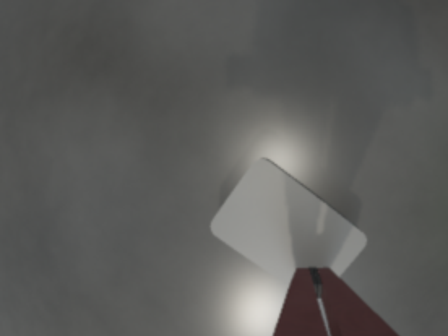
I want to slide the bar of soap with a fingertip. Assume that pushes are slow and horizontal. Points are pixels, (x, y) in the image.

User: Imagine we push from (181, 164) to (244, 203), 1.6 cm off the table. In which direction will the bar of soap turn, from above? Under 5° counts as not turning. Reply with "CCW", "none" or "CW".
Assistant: none
